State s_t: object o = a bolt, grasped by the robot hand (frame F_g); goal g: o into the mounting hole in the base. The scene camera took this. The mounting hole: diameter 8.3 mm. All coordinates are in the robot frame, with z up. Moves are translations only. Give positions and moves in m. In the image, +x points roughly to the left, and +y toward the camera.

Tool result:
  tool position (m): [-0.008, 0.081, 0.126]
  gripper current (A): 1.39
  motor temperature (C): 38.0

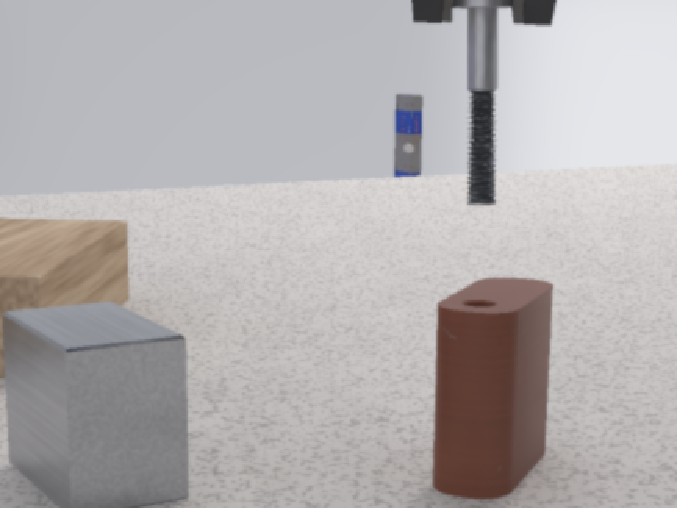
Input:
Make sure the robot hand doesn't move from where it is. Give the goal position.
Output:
[-0.008, 0.081, 0.126]
